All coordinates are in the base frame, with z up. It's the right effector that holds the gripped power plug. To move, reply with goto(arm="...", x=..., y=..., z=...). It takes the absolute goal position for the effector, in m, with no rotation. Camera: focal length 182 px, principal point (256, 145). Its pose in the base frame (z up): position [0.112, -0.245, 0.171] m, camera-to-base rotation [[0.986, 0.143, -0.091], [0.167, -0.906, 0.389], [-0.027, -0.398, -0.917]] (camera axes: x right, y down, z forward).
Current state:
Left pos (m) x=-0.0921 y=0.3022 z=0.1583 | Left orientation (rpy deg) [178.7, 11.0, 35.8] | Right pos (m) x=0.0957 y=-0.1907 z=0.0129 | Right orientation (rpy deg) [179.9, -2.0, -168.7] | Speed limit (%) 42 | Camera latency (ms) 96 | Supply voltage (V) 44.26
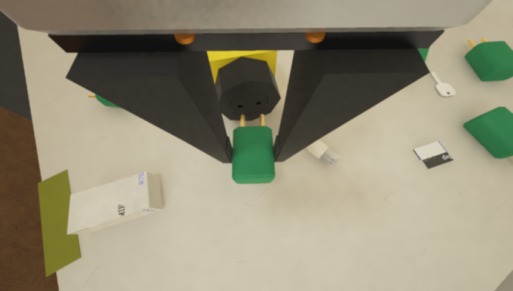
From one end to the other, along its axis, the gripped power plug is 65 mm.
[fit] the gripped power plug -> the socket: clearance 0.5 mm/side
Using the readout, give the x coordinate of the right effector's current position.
0.0957 m
